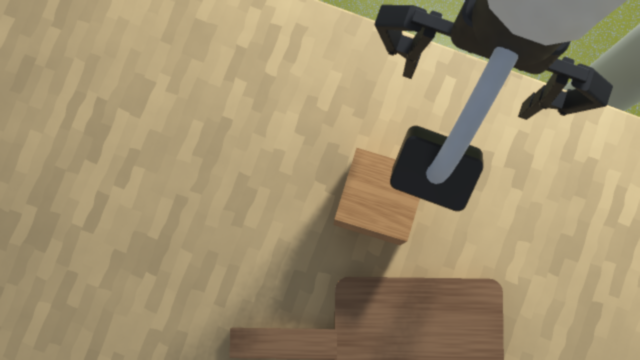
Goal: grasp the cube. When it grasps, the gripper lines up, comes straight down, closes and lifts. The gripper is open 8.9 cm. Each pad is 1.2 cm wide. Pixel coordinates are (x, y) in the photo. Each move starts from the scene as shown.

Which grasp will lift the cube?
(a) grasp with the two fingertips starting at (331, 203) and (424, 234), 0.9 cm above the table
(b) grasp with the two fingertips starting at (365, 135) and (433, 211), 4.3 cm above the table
(a)
